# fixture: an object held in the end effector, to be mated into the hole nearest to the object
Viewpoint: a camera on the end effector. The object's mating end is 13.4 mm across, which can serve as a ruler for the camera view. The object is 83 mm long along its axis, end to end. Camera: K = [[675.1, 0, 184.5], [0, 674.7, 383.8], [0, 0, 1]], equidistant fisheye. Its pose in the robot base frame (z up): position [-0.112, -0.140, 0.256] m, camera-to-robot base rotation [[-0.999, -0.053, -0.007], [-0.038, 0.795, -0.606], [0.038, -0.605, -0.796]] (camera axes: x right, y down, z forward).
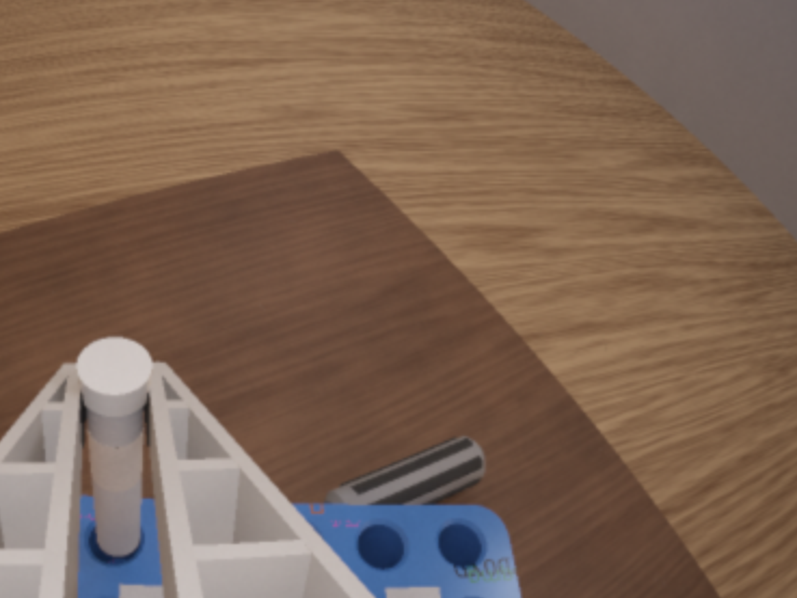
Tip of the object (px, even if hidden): [118, 538]
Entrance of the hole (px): [114, 538]
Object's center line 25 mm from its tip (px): [117, 499]
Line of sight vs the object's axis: 26 degrees
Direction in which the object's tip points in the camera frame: [-0.07, 0.63, 0.77]
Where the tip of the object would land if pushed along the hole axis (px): [118, 540]

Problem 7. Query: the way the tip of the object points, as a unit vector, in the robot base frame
[0.03, 0.04, -1.00]

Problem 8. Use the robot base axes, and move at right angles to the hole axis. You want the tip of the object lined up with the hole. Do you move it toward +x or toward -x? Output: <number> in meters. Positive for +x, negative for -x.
0.001

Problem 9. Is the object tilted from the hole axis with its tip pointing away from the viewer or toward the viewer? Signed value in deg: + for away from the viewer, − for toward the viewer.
-2

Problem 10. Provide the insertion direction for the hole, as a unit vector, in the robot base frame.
[0.00, 0.00, -1.00]

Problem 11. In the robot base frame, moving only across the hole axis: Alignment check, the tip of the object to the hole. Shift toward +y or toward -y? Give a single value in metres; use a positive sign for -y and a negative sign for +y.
0.000

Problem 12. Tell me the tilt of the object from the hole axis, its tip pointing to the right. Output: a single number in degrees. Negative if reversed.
-2

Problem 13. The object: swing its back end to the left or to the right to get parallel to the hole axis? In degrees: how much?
Left, 2 degrees
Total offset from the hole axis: 0.002 m
